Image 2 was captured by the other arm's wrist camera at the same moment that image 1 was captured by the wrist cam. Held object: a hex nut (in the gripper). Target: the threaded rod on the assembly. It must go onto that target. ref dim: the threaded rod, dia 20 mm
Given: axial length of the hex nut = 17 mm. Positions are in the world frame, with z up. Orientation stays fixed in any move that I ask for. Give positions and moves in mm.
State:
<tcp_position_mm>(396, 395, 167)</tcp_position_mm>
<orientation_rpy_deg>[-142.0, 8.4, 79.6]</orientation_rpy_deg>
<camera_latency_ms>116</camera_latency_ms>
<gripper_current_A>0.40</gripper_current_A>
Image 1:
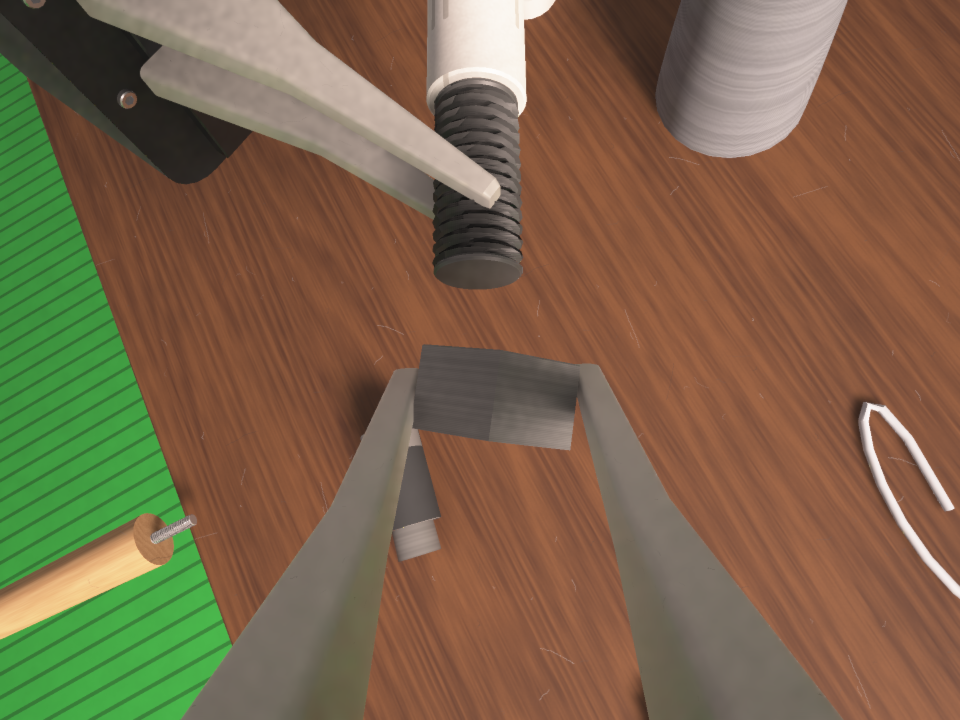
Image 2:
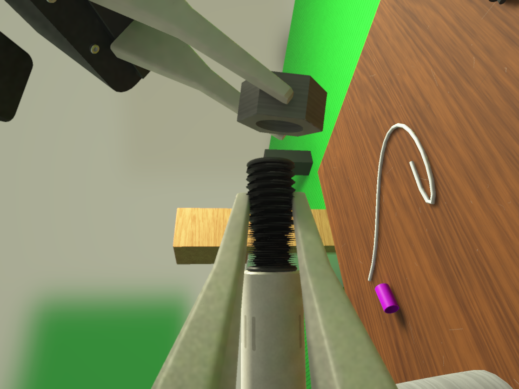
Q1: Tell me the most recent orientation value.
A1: [-142.0, 8.4, 79.6]

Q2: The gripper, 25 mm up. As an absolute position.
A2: (396, 395, 192)
